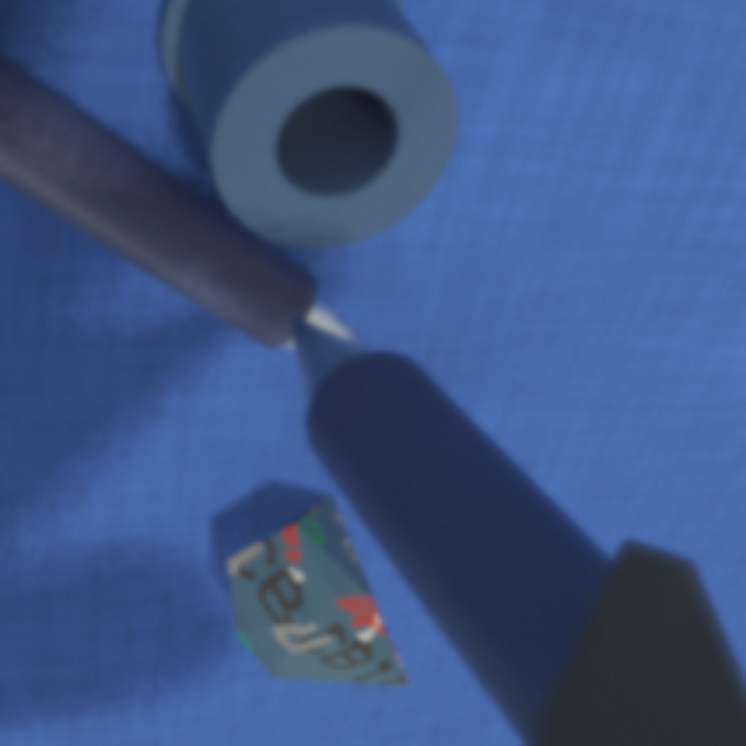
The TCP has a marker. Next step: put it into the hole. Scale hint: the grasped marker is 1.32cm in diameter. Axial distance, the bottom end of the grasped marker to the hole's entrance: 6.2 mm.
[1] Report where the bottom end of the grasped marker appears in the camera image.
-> (295, 321)
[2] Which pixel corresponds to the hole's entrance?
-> (337, 142)
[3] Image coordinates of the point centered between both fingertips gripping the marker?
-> (596, 670)
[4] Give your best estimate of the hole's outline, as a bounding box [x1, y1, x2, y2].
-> [275, 85, 399, 196]
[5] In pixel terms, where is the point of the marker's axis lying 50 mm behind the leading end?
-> (488, 554)
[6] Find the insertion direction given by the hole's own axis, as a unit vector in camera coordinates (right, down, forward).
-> [-0.43, -0.69, 0.59]
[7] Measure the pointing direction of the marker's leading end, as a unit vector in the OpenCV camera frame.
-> [-0.53, -0.46, 0.71]
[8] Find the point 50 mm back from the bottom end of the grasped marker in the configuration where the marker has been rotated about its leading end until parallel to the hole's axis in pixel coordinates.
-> (439, 682)
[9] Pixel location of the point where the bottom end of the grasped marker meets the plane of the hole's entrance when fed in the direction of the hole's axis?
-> (283, 289)
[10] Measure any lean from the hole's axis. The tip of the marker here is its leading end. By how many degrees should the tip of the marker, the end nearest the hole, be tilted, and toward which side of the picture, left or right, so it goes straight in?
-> 9° to the right
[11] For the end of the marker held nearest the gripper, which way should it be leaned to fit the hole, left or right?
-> left
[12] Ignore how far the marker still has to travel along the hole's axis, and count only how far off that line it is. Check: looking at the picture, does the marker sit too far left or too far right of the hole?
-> Too far left
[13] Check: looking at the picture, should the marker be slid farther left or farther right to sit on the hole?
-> Farther right
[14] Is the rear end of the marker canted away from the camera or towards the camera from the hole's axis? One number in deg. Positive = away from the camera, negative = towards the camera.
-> -13
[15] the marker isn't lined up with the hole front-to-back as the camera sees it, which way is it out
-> back, away from the camera
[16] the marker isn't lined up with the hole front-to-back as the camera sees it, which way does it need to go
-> forward, toward the camera
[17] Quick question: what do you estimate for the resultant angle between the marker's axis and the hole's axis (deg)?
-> 16°
